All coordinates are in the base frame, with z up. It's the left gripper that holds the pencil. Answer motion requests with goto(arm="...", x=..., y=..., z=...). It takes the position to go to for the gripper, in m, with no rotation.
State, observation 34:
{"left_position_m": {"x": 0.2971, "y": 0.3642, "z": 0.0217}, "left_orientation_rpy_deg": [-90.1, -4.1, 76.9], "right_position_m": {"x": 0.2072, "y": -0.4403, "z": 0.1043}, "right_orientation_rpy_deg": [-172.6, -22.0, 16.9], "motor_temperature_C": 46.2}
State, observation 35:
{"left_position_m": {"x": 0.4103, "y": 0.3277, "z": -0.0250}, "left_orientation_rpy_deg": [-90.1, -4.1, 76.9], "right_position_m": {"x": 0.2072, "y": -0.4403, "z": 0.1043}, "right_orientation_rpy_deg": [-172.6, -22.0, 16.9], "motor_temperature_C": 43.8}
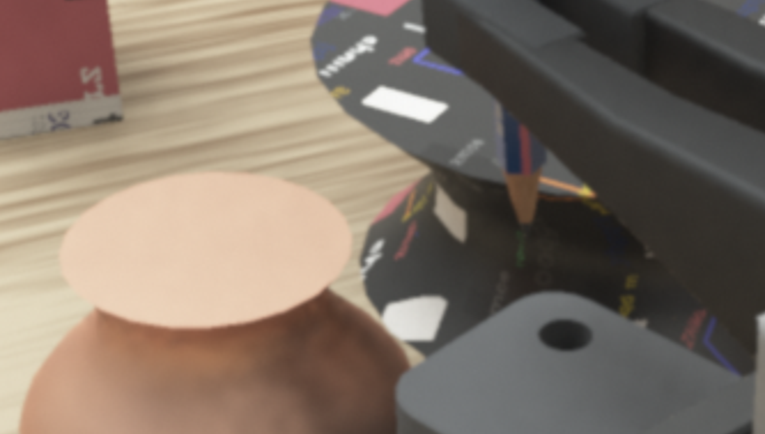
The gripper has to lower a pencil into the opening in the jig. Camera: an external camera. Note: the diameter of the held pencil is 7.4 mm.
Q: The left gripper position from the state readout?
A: {"x": 0.4103, "y": 0.3277, "z": -0.0250}
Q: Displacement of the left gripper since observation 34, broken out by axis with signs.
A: {"x": 0.1132, "y": -0.0365, "z": -0.0467}
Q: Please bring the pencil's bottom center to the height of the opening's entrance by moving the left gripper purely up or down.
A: goto(arm="left", x=0.4103, y=0.3277, z=-0.0371)
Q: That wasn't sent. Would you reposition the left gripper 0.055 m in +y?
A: goto(arm="left", x=0.4103, y=0.3827, z=-0.0250)
